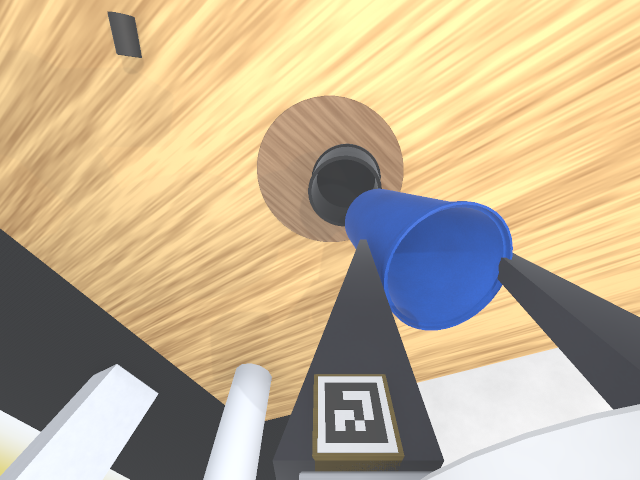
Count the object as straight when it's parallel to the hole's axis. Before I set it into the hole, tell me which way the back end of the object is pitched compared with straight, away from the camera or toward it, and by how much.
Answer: Toward the camera by 8°
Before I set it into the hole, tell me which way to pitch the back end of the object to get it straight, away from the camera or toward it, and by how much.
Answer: Away from the camera by 8°
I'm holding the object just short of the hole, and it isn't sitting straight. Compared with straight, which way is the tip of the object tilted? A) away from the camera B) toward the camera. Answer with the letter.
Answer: A
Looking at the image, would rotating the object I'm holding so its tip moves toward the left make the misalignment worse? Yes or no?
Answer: Yes
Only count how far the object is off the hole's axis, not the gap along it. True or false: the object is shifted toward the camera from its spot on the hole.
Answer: False
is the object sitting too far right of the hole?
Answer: yes
